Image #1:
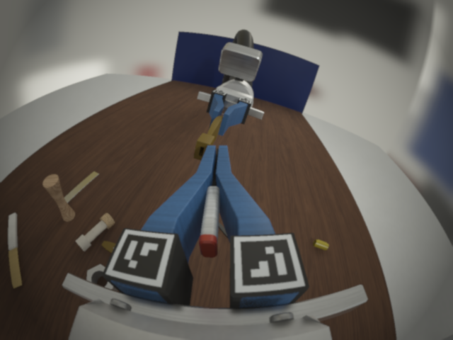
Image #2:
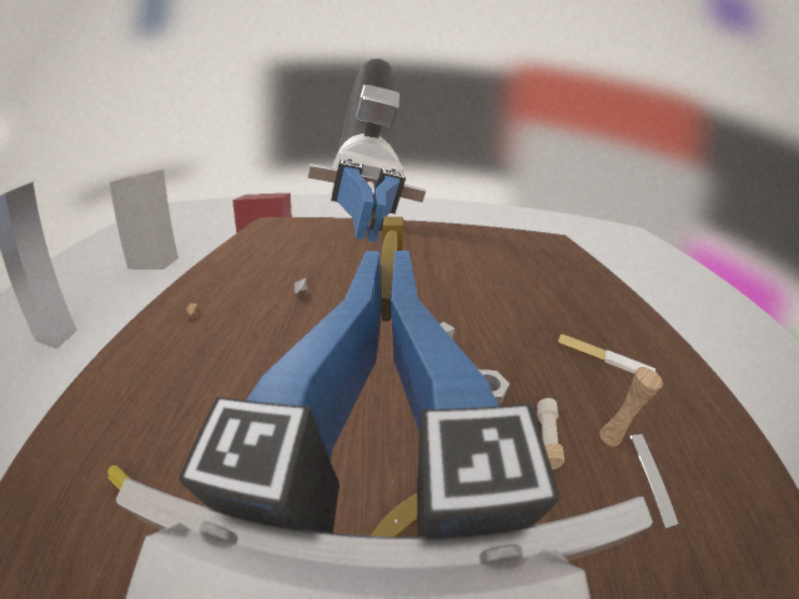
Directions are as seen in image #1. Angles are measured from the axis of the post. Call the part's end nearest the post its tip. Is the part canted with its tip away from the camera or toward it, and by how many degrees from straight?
Tip away from the camera, 2.7°
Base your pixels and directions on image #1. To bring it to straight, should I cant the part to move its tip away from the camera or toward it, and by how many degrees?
Tip toward the camera, 2.7°
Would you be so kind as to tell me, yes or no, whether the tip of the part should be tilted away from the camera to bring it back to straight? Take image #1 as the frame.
No
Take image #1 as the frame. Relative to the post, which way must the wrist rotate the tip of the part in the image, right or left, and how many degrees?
Right, 7.6 degrees
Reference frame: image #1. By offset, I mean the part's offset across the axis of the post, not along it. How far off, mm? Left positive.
10.7 mm
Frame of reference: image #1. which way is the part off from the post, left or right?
left
